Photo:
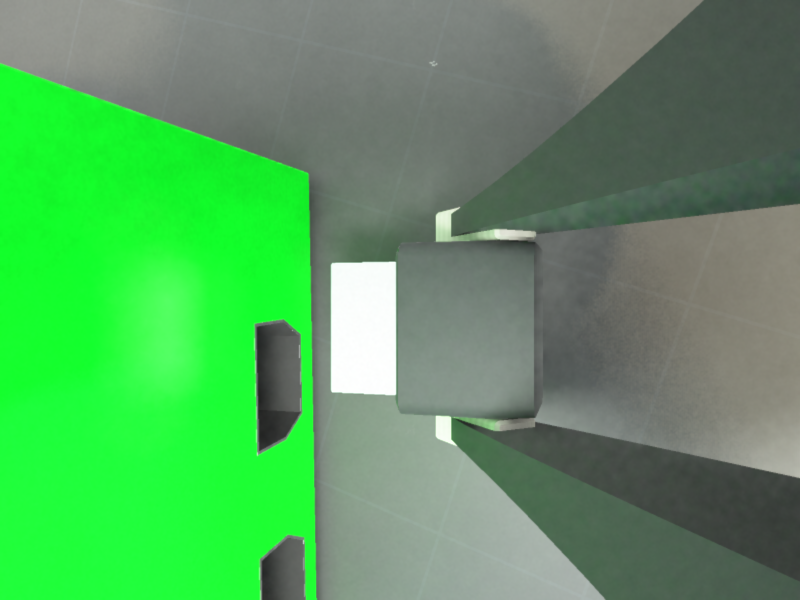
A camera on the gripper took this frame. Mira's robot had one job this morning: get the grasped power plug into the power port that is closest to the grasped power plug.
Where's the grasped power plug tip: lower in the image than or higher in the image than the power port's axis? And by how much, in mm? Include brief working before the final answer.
Leading end at [348, 325], power port at [280, 381]
Gap along the axis ≈ 12.7 mm
Pushed straight in, it lands at [279, 324]
Its miss has a component of 56.5 px up in the image
Scale that way ≈ 5.86 px/mm
Offset = 56.5 / 5.86 = 9.6 mm
Final answer: higher, 9.6 mm
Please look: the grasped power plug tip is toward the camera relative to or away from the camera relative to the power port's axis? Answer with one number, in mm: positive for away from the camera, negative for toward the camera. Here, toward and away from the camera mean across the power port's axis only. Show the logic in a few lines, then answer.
Leading end at [348, 325], power port at [280, 381]
Gap along the axis ≈ 12.7 mm
Pushed straight in, it lands at [279, 324]
Its miss has a component of 3.2 px toward the camera
Scale that way ≈ 2.78 px/mm
Offset = 3.2 / 2.78 = 1.2 mm
Final answer: -1.2
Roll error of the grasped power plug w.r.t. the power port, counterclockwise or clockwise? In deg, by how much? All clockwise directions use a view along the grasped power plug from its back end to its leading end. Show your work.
Across its leading end, its midline runs from [348, 385] to [348, 265]
Matched to the power port, that would run from [349, 384] to [347, 265]
So it's rolled about 2° clockwise
Final answer: clockwise, 2 deg
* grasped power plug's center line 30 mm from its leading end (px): [533, 327]
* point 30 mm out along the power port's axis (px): [451, 388]
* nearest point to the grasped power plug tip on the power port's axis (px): [349, 384]
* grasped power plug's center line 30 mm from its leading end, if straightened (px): [533, 327]
